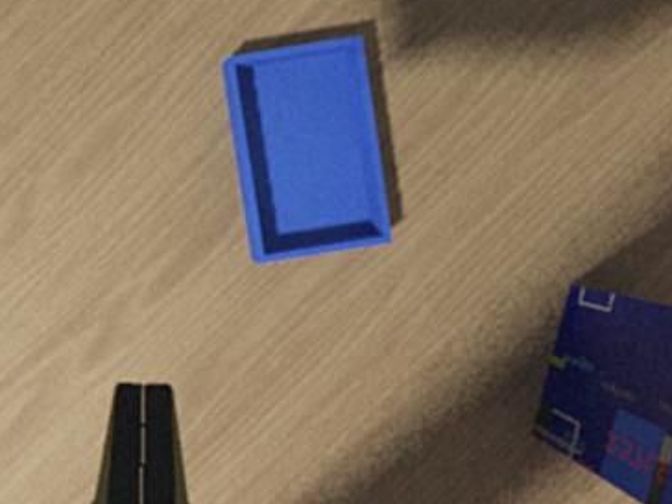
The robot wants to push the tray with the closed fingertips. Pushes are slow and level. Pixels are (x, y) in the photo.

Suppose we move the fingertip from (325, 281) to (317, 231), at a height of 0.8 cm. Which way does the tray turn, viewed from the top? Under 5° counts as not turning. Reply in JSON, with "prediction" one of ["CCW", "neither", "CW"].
{"prediction": "neither"}
